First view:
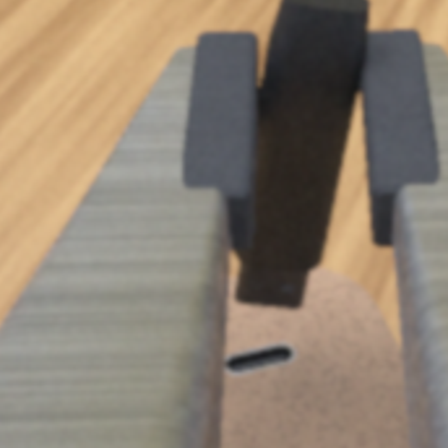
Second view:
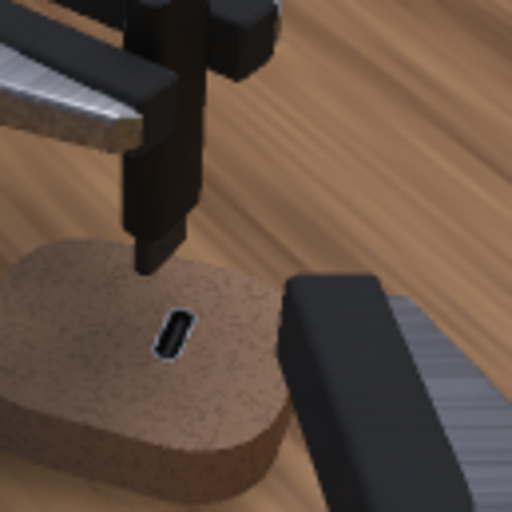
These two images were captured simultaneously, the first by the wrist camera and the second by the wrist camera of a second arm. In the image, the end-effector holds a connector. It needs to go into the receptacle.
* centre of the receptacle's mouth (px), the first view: (259, 358)
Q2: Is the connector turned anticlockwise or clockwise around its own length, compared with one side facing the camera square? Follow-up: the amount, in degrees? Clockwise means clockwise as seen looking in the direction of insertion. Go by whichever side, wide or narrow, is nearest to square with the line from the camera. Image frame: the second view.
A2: 34.8 deg clockwise
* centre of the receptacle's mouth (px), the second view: (174, 334)
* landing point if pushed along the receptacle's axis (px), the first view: (264, 373)
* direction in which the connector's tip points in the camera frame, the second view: [0.06, 0.70, 0.71]
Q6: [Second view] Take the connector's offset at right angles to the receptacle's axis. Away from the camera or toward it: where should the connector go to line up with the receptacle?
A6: Toward it
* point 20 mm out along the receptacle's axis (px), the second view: (184, 204)
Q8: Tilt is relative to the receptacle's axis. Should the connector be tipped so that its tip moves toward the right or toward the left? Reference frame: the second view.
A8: Its tip should move toward the left.
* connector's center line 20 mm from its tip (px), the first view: (295, 163)
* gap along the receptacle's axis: 12 mm
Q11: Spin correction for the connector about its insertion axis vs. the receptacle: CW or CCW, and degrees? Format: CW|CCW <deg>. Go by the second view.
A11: CCW 18.2
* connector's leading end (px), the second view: (160, 254)
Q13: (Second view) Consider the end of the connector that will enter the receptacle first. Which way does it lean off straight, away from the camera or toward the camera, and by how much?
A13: Away from the camera, 6.5°
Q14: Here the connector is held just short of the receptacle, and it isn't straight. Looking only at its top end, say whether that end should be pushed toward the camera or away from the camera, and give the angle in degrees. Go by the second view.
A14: Away from the camera, 6.5°
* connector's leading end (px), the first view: (268, 301)
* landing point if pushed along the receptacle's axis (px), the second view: (155, 328)
